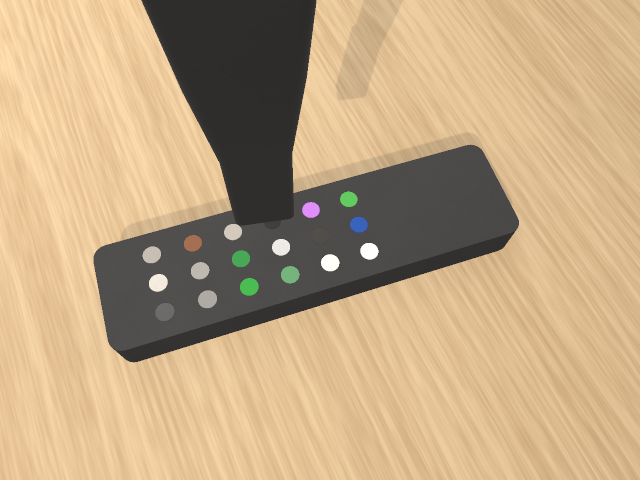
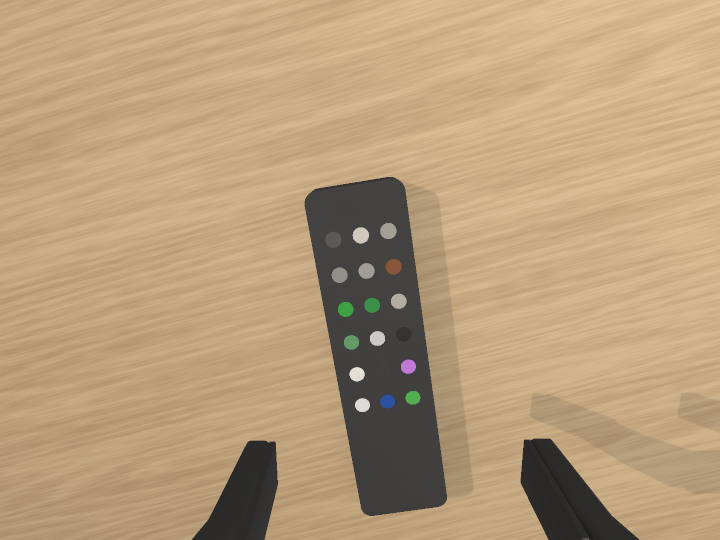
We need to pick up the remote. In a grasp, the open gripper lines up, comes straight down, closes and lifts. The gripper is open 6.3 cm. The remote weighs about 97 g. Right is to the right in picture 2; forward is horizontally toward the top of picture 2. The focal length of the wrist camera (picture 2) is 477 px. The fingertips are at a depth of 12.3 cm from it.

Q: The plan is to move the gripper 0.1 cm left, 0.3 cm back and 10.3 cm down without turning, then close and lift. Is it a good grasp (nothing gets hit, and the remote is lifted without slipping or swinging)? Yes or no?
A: Yes

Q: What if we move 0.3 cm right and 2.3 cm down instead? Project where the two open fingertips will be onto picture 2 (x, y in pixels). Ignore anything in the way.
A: (300, 414) and (507, 413)

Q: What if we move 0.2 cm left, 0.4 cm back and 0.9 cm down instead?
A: (275, 456) and (502, 454)

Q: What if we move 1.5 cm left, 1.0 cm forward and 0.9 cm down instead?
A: (225, 409) and (458, 407)

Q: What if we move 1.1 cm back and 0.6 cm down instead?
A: (282, 483) and (511, 481)
